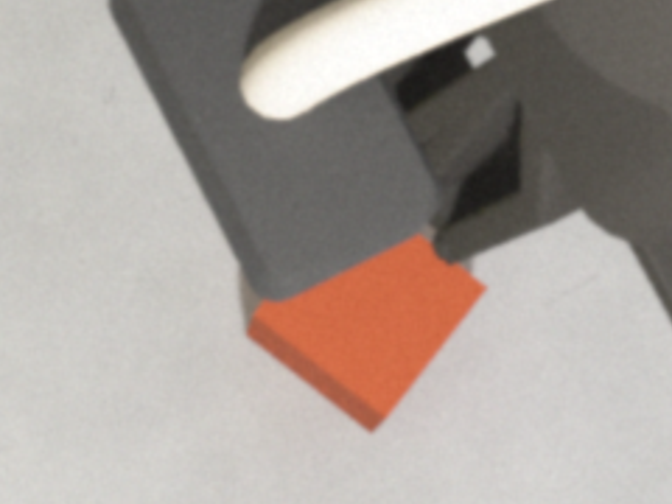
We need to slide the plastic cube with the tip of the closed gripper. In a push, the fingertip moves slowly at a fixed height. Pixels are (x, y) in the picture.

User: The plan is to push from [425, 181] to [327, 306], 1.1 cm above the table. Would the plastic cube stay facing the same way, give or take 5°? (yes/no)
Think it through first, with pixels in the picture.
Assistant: In the picture, it goes mostly down.
The center of mass is at [363, 312]. Projected to the push's height, it's at [359, 318].
The push's line passes left of the center of mass.
Pushing down, left of the center of mass, turns it counterclockwise.
Answer: no
